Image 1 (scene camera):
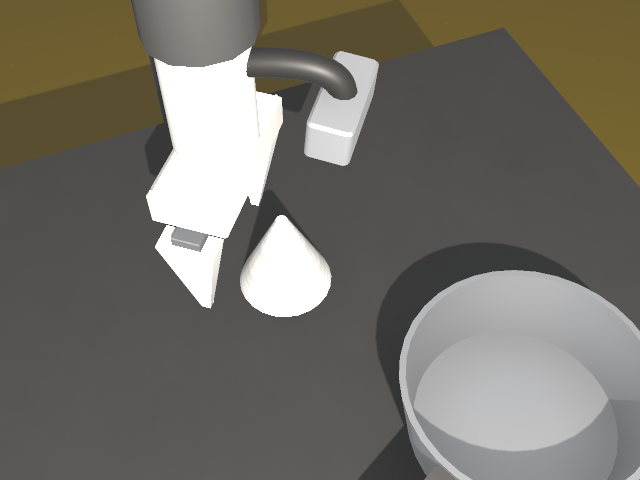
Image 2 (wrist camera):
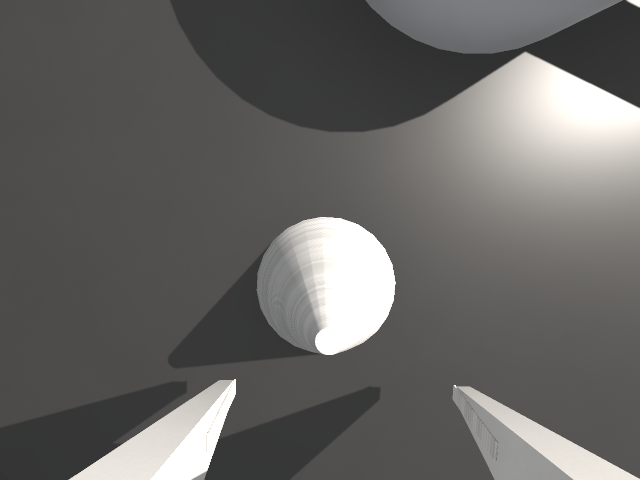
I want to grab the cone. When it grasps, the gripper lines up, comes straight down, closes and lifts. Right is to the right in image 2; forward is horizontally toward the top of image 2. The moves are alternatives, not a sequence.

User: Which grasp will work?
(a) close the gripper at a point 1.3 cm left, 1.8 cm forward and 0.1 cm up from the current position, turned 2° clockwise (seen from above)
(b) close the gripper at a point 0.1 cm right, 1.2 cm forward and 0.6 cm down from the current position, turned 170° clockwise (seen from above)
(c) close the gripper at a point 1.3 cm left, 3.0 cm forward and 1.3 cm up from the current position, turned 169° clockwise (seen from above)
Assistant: (c)

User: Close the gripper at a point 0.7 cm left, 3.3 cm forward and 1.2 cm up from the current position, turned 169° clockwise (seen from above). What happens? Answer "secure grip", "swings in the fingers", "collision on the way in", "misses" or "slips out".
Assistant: secure grip

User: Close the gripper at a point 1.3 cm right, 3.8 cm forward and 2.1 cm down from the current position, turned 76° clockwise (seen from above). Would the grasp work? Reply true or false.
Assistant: false

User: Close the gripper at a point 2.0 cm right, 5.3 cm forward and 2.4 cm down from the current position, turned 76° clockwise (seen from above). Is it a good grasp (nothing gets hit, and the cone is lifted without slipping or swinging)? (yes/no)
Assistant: no

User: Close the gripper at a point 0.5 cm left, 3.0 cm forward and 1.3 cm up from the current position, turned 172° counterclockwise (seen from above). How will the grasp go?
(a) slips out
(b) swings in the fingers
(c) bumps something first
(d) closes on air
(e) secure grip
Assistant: e

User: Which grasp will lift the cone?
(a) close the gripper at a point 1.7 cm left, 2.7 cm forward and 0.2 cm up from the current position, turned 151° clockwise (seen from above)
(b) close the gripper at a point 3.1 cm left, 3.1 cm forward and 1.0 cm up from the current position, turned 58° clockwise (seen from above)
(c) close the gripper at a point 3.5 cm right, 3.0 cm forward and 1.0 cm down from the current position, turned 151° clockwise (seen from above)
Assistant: (a)

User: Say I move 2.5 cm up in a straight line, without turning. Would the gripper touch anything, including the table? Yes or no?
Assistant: No

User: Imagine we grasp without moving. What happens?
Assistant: The fingers miss it, and close on air.

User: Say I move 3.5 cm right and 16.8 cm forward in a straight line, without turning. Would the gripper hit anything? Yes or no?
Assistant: Yes

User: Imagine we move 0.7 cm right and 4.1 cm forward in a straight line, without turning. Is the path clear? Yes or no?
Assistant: Yes
